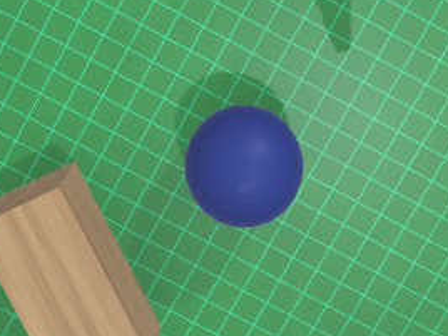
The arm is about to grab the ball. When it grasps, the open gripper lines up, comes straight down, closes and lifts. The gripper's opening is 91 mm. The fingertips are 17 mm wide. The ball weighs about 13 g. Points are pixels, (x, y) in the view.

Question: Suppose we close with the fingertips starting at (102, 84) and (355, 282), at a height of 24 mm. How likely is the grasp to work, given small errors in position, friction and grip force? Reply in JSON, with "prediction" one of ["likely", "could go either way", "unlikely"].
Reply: {"prediction": "could go either way"}
